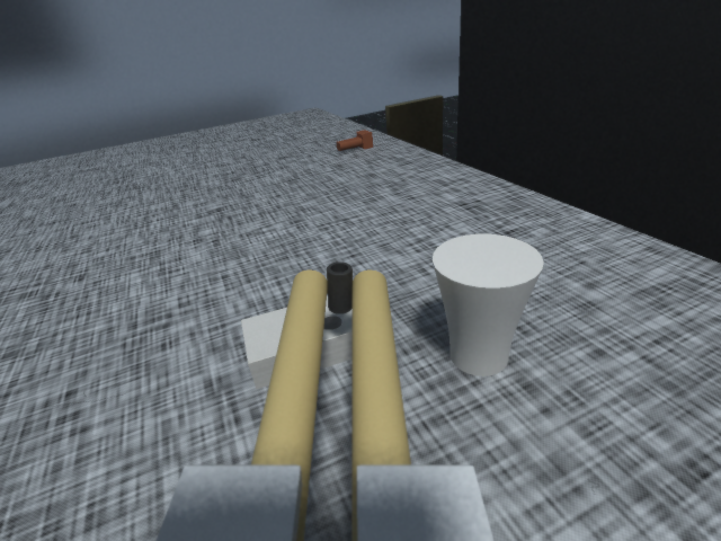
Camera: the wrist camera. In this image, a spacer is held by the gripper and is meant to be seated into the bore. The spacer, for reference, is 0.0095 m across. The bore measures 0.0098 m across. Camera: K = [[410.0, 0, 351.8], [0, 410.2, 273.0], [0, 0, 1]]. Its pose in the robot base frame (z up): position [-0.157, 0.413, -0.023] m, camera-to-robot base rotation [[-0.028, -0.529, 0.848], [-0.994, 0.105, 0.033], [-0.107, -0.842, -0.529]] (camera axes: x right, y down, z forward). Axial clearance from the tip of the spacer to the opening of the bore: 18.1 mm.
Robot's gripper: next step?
Swing the spacer's top 6.2° to the left, pivoting on its bottom. Move the spacer 4.7 mm to the left and 14.7 mm away from the viewer. Then slide it straight in.

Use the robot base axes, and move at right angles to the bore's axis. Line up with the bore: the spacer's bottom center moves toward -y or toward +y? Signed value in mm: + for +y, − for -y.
6.2

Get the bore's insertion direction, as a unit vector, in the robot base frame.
[0.00, 0.00, -1.00]

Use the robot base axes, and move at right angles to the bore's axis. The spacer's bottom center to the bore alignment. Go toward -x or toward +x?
+x

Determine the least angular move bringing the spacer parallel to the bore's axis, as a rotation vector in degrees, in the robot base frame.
[-6, -1, 0]

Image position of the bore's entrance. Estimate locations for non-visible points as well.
(331, 321)

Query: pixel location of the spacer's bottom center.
(340, 306)

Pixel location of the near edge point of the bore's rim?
(332, 328)

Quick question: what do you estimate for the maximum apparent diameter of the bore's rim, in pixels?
22 px

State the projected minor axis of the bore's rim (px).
14 px

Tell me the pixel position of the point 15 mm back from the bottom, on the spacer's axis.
(339, 274)

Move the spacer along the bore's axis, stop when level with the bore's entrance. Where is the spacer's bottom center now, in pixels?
(345, 341)
